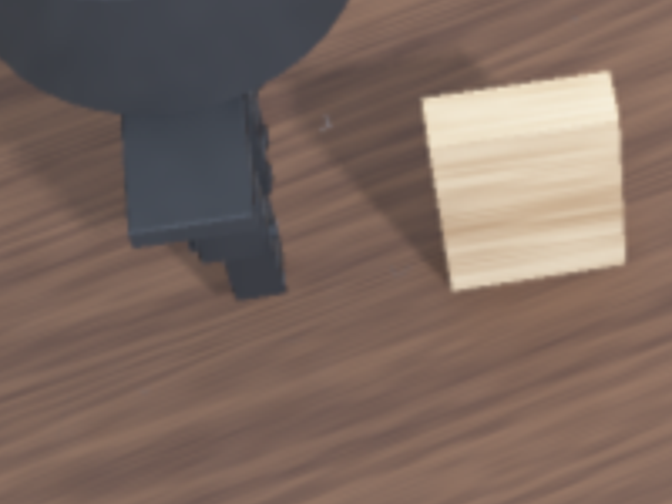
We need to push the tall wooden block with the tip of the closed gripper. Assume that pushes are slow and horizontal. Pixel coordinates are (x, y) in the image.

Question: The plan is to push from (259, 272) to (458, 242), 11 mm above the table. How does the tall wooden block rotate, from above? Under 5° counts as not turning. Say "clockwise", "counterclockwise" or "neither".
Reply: neither
